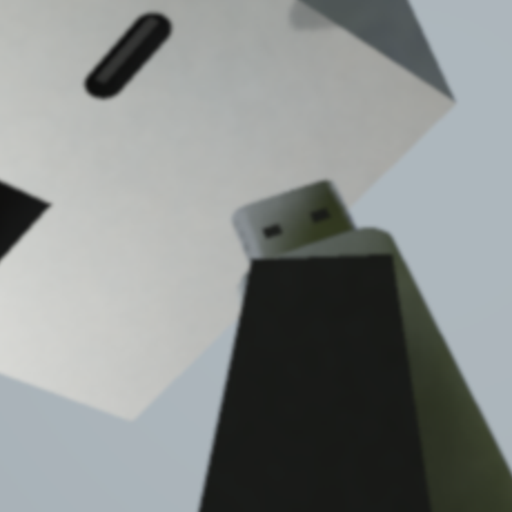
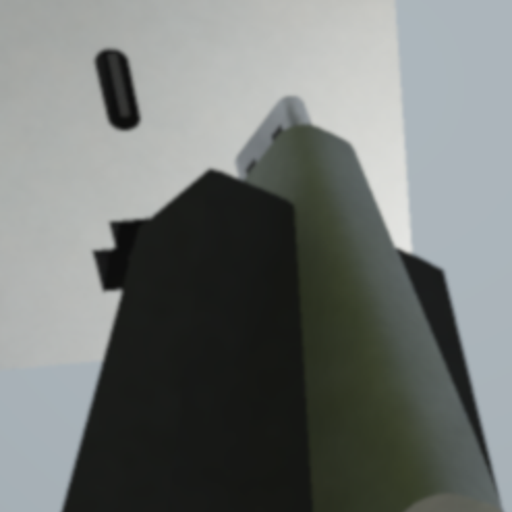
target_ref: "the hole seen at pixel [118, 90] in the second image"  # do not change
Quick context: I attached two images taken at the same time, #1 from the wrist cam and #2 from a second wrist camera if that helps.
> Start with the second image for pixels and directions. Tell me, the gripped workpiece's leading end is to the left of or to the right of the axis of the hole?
right
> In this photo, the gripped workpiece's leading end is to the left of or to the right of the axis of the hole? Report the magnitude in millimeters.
right, 13 mm
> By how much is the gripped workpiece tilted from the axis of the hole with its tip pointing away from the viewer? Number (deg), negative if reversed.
2.3
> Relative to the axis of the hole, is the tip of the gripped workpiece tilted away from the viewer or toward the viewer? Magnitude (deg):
away, 2.3°
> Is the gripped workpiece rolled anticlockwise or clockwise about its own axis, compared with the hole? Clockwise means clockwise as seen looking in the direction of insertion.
clockwise
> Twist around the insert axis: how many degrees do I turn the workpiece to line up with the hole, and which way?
41.4°, counterclockwise
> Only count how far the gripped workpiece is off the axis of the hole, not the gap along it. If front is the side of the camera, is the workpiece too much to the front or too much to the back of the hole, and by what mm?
Too much to the front, 3 mm.
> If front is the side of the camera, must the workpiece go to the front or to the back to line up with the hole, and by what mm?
To the back, 3 mm.
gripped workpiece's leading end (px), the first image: [283, 201]
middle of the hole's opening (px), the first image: [127, 56]
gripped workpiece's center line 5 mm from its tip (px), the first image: [305, 250]
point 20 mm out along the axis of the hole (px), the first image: [160, 241]
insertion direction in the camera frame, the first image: [-0.25, -0.64, 0.73]
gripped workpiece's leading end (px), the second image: [268, 132]
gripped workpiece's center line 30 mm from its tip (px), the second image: [359, 407]
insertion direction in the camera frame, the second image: [-0.06, -0.56, 0.82]
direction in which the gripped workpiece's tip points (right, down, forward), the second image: [-0.25, -0.54, 0.81]
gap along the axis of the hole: 8 mm
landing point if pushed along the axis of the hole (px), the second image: [269, 77]
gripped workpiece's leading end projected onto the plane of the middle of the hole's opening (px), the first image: [264, 134]
